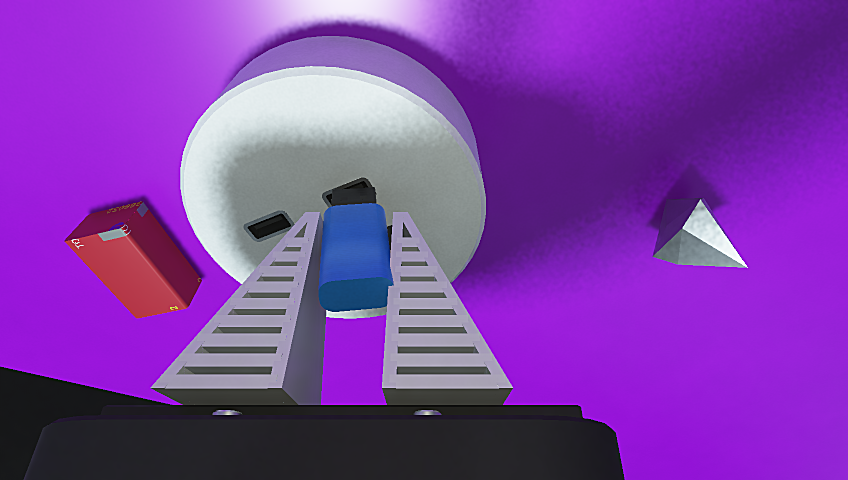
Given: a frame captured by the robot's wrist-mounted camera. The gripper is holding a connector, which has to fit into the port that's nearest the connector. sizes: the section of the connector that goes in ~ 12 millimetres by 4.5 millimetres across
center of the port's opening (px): (349, 195)
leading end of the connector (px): (354, 195)
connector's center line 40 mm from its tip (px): (356, 286)
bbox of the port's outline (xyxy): [325, 180, 373, 209]
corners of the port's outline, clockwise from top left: (325, 195), (364, 180), (373, 194), (334, 209)
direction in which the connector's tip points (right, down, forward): [-0.13, -0.57, 0.81]
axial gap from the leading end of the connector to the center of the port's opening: 1 mm
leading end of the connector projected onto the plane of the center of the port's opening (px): (354, 193)

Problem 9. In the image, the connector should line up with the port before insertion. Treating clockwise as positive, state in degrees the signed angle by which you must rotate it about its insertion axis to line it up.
-24°

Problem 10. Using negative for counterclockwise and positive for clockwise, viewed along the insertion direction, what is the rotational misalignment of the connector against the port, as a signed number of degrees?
+24°

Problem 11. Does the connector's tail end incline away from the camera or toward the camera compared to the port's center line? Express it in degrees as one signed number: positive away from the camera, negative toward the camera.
-5

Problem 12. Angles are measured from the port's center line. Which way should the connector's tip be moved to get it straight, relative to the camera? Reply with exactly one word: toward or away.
toward

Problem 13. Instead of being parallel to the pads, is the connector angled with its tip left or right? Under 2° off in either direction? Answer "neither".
left

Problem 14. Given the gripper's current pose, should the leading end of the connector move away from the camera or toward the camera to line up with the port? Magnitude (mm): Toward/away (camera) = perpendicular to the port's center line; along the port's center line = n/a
away, 1 mm

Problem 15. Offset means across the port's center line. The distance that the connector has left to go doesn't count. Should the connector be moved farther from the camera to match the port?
Yes

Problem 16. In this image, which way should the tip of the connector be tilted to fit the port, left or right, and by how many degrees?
Right, 6 degrees

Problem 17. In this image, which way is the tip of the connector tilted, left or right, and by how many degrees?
Left, 6 degrees
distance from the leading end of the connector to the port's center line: 2 mm
